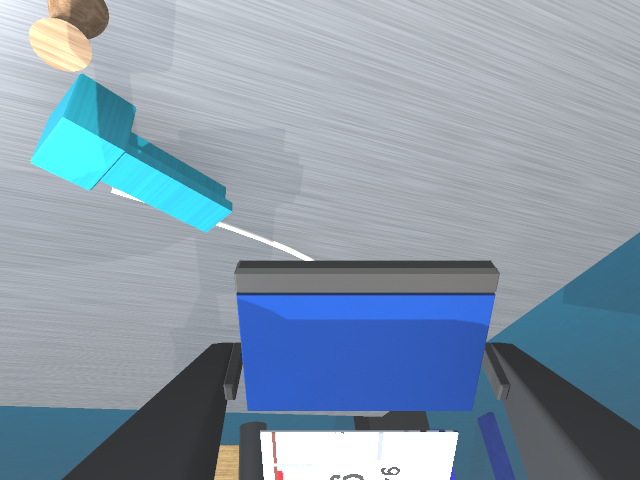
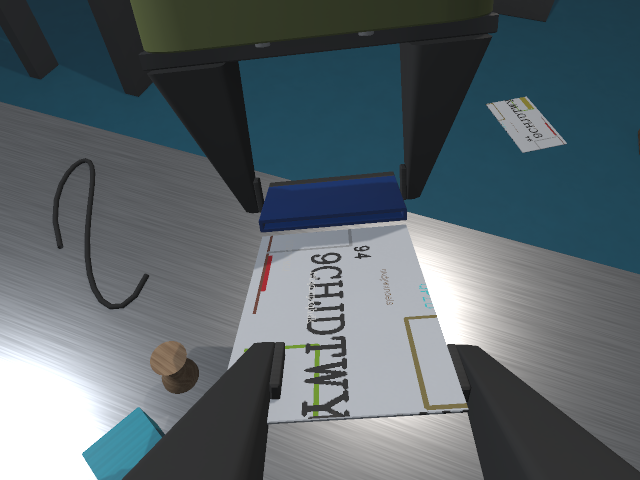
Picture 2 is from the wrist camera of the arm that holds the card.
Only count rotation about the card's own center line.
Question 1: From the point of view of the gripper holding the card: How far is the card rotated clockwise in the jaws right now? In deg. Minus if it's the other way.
-6

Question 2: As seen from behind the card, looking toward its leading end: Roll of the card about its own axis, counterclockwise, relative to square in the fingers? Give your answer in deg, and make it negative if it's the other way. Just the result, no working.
6
